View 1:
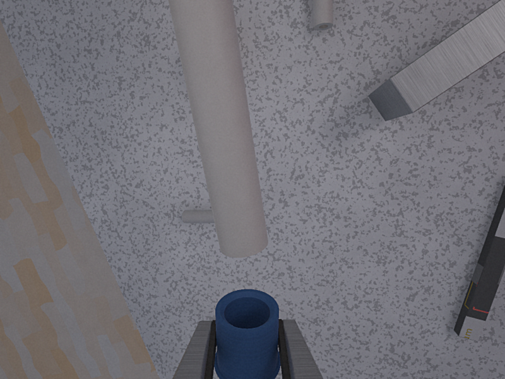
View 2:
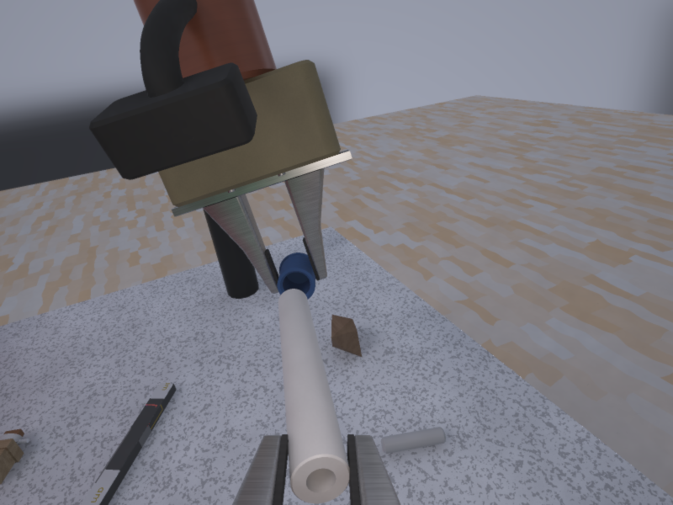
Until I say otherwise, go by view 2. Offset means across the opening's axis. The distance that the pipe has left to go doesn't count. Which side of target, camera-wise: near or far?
Near.
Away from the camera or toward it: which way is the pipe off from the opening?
toward
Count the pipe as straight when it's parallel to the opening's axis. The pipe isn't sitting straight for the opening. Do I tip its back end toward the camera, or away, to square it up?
Away
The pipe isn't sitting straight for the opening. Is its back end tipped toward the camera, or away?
Toward
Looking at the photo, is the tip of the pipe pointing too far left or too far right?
It's pointing too far left.
